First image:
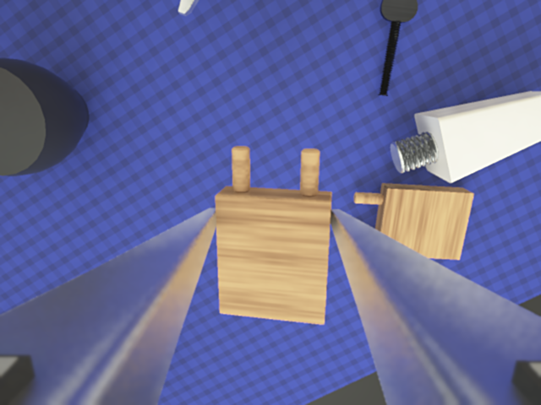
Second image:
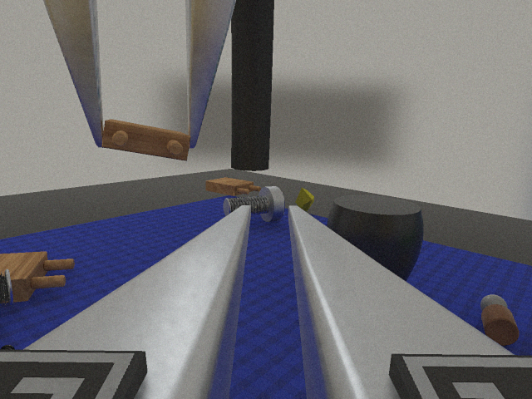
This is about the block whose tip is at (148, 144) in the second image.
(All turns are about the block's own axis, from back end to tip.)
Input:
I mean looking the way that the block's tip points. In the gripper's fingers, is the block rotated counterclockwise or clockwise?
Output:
counterclockwise

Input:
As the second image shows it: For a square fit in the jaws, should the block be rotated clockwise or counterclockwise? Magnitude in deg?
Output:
9° counterclockwise

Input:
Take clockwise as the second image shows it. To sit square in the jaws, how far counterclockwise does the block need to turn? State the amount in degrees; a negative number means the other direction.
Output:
9

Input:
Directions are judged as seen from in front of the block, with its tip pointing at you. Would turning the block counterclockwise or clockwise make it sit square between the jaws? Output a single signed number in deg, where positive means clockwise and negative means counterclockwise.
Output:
-9
